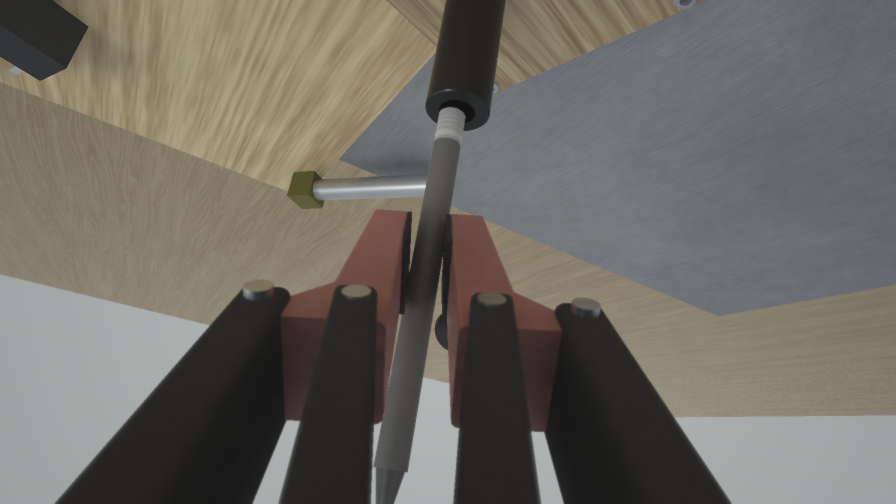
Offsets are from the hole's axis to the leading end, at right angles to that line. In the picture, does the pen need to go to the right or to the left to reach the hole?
It needs to go to the right.
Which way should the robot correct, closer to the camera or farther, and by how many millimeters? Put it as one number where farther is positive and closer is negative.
-0.7 mm
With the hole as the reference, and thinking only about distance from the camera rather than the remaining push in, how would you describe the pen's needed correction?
Closer to the camera
